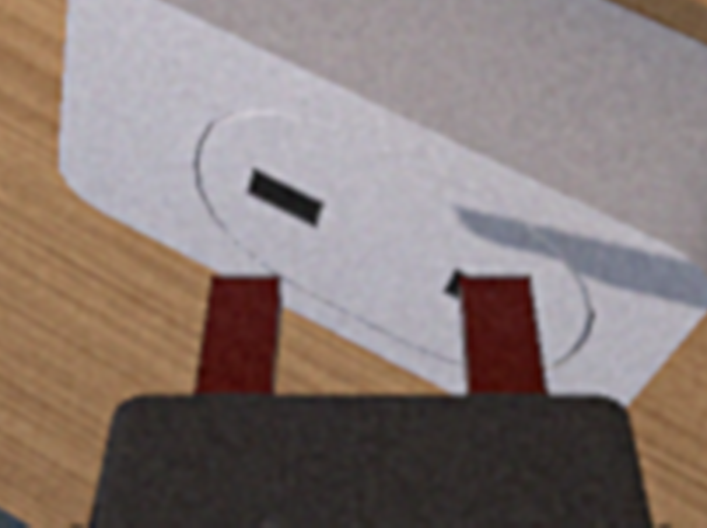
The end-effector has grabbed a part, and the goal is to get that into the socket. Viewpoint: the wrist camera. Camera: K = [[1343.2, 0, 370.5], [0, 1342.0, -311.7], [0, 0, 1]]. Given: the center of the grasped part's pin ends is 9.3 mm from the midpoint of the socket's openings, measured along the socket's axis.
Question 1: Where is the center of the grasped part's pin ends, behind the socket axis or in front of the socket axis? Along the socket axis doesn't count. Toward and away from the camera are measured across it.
In front

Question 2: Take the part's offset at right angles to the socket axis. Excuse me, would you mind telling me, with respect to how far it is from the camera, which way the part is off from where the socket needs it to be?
Too near the camera

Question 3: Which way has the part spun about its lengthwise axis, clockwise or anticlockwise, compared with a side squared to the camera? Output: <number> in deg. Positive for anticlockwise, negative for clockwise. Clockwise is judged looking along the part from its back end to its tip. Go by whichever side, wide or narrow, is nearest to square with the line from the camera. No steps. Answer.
0.0

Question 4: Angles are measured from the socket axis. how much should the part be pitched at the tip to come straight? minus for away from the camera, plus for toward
+23.8°

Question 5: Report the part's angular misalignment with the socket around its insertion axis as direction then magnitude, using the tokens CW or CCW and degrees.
CCW 15.2

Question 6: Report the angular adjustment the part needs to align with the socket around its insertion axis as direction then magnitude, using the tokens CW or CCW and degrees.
CW 15.2

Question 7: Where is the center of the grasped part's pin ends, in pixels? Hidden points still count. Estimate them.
(370, 288)

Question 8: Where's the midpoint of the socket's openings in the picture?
(384, 247)

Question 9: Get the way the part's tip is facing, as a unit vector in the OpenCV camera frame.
[0.00, -0.33, 0.94]

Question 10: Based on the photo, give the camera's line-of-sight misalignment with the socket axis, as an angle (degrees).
63.0°

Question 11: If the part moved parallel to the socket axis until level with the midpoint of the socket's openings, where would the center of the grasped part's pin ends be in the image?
(408, 199)

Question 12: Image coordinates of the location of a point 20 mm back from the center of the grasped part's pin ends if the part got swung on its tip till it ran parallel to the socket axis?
(274, 517)
